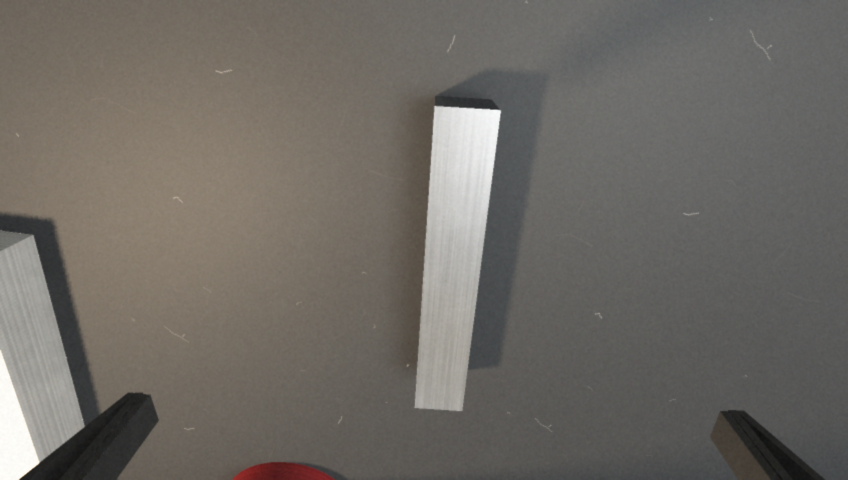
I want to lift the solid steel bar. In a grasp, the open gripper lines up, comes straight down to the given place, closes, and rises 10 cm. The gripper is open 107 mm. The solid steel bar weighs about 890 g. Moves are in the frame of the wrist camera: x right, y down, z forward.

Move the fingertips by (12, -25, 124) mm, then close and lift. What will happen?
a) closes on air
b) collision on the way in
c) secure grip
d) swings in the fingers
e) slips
c
